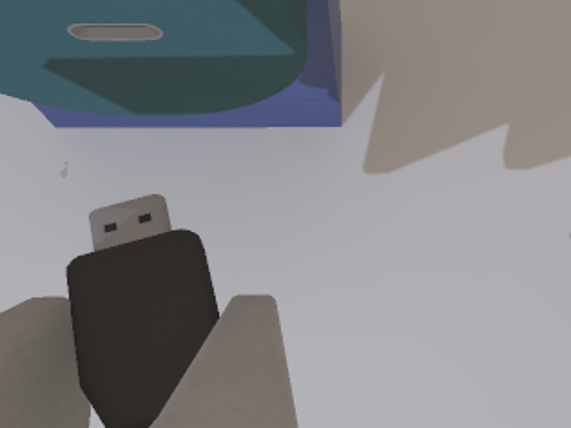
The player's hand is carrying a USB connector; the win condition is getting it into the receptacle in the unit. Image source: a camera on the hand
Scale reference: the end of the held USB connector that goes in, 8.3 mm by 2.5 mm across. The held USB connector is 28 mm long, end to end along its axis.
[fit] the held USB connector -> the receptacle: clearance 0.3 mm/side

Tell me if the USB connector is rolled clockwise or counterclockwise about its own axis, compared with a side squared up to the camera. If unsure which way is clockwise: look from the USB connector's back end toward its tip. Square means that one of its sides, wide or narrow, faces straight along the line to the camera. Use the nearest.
counterclockwise

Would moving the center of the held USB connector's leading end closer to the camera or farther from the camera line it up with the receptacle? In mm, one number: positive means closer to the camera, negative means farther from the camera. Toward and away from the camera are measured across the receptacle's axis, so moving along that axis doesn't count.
6.2

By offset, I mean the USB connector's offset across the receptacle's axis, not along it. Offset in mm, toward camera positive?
-6.2 mm

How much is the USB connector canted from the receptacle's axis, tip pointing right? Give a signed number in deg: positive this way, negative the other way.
-8

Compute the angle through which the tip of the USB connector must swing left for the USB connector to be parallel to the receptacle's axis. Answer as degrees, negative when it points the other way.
-8

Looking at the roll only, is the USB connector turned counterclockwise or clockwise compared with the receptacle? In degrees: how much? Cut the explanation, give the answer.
2° counterclockwise

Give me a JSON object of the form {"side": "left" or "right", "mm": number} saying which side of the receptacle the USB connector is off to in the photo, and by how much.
{"side": "right", "mm": 1.7}

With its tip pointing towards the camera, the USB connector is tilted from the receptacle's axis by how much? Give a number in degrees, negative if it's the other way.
-30

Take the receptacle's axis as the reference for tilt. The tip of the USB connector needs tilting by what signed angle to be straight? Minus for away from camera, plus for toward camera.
+30°

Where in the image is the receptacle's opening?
[115, 31]

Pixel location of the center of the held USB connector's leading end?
[127, 207]

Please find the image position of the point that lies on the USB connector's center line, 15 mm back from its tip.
[146, 318]

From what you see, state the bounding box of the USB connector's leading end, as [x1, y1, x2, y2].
[88, 192, 165, 222]

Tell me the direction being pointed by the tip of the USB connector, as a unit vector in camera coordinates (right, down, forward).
[-0.27, -0.80, 0.53]

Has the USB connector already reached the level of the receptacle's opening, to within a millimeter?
no

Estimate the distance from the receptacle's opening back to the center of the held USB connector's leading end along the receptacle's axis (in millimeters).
16.8

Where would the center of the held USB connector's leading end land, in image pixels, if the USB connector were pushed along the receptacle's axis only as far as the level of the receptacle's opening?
[131, 57]

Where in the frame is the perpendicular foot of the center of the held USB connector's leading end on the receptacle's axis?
[111, 191]
